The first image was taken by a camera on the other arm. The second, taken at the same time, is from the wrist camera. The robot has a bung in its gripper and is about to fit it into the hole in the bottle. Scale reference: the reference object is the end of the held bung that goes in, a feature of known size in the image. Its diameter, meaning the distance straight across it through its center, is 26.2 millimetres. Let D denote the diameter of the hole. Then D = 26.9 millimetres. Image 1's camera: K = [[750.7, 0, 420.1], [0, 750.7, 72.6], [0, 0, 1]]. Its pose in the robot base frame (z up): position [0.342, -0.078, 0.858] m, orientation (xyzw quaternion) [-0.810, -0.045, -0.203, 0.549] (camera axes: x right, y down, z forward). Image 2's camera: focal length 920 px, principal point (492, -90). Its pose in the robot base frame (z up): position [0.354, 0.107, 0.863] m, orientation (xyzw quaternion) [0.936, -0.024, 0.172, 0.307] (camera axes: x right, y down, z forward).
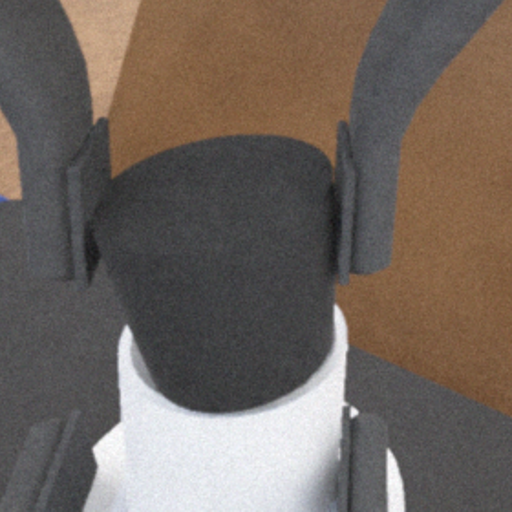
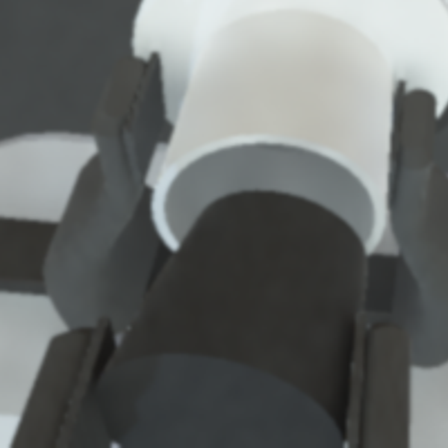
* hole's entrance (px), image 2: (270, 216)
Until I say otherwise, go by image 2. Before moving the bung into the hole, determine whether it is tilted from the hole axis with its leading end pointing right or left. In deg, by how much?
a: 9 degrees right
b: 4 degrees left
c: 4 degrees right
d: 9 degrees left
a
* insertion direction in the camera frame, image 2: [-0.05, -0.54, 0.84]
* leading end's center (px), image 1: (244, 344)
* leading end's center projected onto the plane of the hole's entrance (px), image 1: (244, 356)
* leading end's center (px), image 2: (280, 250)
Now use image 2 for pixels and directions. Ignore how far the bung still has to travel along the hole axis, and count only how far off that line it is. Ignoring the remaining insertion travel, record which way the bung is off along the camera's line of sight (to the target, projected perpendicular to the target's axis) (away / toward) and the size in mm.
Away, 4.1 mm
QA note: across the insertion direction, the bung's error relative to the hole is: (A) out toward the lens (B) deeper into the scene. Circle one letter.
B
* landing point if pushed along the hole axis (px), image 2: (282, 238)
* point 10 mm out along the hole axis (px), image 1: (237, 270)
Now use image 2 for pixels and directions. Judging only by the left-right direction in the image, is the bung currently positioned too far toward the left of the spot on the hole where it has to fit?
No
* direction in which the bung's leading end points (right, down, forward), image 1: [0.06, 0.93, 0.36]
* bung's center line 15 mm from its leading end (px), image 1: (226, 244)
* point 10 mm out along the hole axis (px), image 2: (258, 284)
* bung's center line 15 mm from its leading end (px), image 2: (242, 359)
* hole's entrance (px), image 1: (236, 334)
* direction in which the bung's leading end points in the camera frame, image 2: [0.10, -0.53, 0.84]
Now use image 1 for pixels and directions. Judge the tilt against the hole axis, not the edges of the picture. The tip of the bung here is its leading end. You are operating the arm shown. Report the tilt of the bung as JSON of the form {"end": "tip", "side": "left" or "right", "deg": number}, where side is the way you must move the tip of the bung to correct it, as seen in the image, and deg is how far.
{"end": "tip", "side": "left", "deg": 9}
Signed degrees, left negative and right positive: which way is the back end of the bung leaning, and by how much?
-9°
